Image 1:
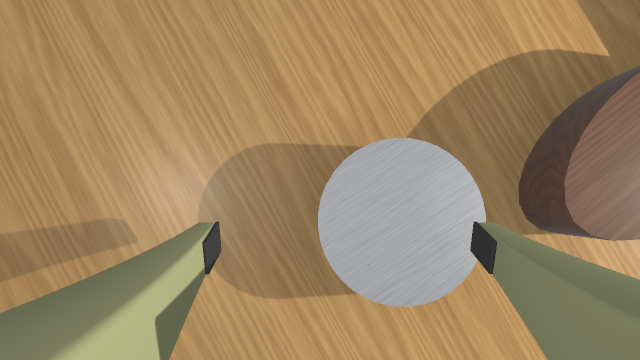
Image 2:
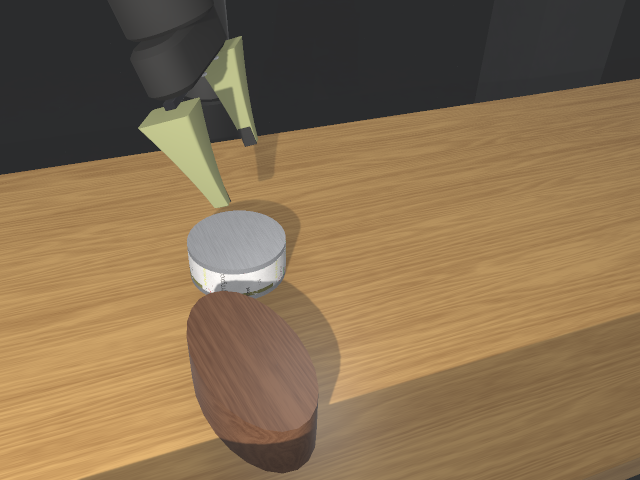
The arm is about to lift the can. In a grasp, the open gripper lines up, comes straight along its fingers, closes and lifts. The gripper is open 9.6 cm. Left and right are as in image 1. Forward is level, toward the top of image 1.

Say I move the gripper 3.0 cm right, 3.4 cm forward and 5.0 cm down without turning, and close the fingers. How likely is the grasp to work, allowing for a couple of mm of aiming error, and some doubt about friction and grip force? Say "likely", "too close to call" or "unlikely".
too close to call

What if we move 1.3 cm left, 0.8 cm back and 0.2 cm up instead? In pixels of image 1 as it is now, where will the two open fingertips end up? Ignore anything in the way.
[183, 257] and [438, 256]

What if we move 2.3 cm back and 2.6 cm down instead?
[234, 283] and [450, 283]

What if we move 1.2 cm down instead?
[227, 233] and [460, 233]
